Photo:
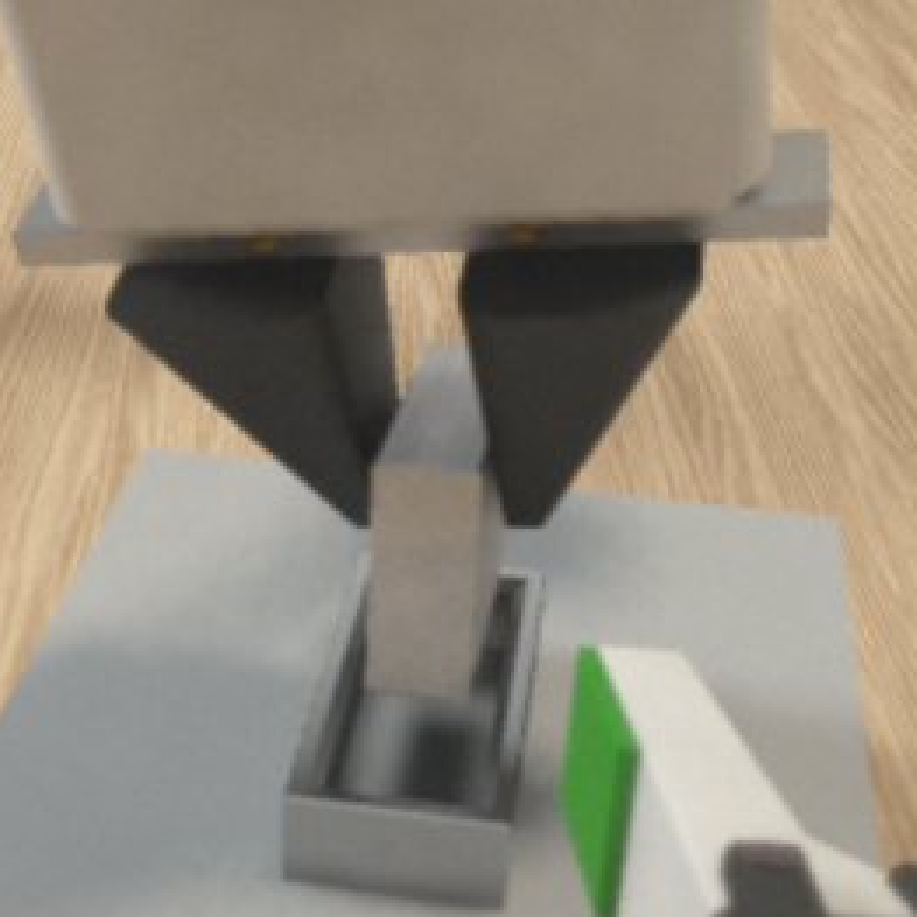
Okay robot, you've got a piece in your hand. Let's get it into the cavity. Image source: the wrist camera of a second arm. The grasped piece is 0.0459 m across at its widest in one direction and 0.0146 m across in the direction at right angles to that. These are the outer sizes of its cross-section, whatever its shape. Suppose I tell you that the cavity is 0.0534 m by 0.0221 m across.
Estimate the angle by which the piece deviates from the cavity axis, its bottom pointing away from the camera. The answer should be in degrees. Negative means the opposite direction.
-5

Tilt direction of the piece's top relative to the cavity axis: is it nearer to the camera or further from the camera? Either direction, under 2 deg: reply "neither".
Further

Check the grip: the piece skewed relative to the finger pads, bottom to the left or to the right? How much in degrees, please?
Left, 7 deg

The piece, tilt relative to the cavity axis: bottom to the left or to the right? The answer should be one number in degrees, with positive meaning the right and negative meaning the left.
0

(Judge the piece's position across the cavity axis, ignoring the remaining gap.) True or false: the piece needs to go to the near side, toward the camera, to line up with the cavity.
True

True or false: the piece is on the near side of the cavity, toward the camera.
False

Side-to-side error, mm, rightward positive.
2 mm

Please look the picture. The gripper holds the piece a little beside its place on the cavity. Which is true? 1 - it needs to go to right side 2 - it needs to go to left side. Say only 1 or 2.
2
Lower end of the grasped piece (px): (440, 619)
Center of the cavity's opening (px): (426, 673)
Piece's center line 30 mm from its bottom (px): (449, 442)
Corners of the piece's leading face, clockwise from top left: (419, 547), (500, 556), (463, 703), (370, 691)
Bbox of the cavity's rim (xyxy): [322, 568, 515, 798]
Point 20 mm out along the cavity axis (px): (431, 564)
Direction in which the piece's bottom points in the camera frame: [-0.02, 0.90, 0.44]
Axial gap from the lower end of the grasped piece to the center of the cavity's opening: 5 mm
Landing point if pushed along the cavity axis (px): (438, 645)
